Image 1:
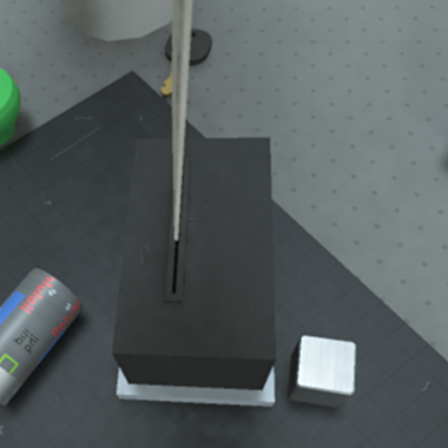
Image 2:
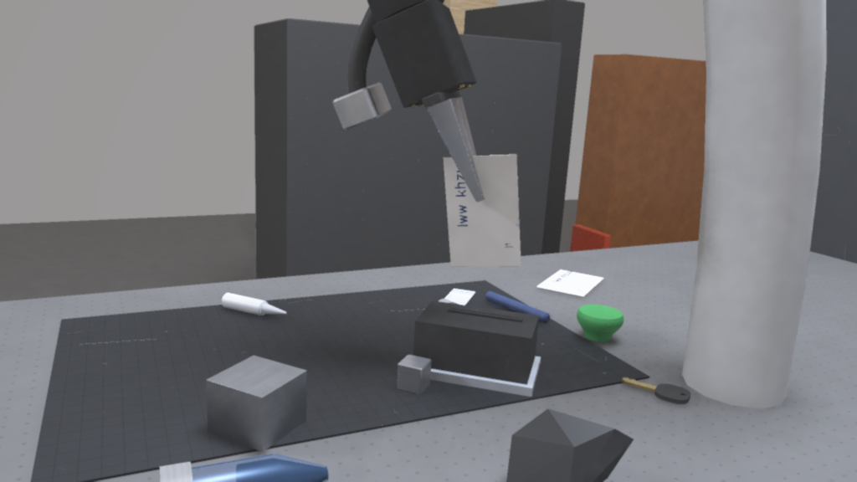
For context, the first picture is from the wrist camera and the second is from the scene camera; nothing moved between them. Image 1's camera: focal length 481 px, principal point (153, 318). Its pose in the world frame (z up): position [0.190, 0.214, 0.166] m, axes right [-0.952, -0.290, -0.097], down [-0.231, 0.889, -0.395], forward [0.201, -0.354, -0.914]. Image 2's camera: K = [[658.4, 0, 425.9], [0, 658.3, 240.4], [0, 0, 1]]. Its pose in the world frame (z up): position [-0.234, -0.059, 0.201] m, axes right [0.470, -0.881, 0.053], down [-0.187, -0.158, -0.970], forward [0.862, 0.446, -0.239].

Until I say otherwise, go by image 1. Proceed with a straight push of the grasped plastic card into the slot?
No. Tilt the grasped plastic card's tail end 4° to the left and 7° away from the viewer, pivoting on its leading end. Roll it 4° clockwise, as seen from its tail end. Shift the grasped plastic card 1 mm to the left and 2 mm away from the viewer. Then guide it straight in.
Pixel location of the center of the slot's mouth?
(178, 223)
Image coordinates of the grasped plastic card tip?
(174, 150)
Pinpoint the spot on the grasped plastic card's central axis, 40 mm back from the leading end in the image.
(178, 22)
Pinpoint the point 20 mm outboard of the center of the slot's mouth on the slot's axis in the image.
(175, 186)
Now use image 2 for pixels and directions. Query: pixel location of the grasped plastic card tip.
(485, 266)
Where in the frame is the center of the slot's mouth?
(485, 313)
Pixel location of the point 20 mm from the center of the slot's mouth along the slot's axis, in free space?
(487, 289)
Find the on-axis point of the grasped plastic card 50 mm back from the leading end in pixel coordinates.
(482, 203)
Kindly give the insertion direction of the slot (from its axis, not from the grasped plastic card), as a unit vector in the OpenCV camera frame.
[-0.05, 0.97, 0.24]
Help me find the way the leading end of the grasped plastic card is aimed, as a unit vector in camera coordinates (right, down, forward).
[0.08, 0.95, 0.29]
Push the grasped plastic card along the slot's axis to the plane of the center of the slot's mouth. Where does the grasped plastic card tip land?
(482, 313)
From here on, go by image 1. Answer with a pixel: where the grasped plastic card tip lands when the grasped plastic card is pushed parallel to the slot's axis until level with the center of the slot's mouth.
(180, 229)
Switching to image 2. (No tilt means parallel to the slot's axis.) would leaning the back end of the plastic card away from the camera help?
yes
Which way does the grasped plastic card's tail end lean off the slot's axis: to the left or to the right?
left
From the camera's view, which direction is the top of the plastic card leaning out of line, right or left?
Left
